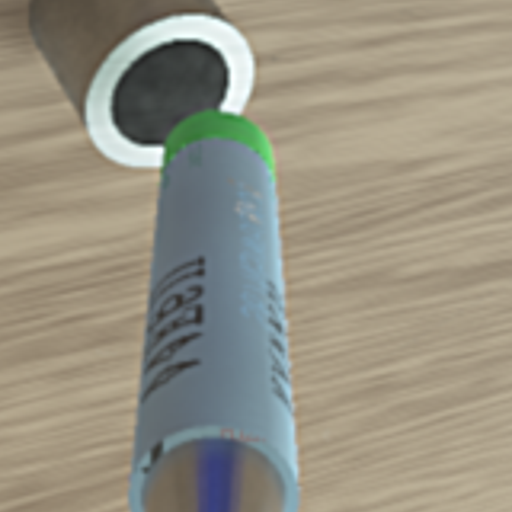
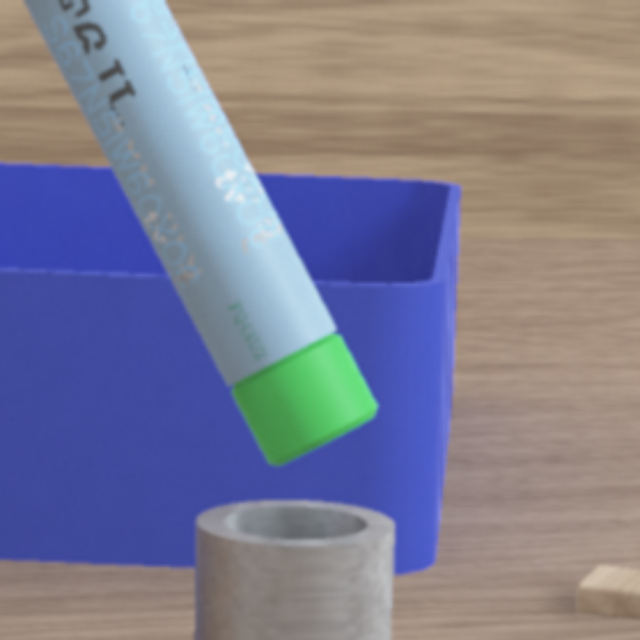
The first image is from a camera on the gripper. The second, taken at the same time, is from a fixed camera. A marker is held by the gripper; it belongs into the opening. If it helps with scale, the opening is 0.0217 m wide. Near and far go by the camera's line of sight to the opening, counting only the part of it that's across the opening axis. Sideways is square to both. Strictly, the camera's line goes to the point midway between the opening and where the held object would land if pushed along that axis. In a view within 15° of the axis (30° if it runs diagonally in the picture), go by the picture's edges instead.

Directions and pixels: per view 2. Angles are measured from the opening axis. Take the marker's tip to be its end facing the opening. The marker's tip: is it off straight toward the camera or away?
Toward, by 10°.
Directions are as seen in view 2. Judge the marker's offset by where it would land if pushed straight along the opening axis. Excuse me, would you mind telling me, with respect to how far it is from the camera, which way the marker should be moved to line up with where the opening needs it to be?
Farther from the camera
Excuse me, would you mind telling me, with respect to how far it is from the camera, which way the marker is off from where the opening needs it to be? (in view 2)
Too near the camera
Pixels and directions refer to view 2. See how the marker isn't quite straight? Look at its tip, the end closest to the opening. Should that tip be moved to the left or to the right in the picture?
Left
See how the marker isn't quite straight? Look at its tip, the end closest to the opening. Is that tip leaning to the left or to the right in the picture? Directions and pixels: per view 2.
Right
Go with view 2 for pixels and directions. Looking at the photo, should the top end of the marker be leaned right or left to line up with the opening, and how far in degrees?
Right, 29°
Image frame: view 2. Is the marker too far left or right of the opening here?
right
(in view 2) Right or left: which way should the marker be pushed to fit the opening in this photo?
It should be pushed to the left.
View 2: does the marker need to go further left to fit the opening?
yes
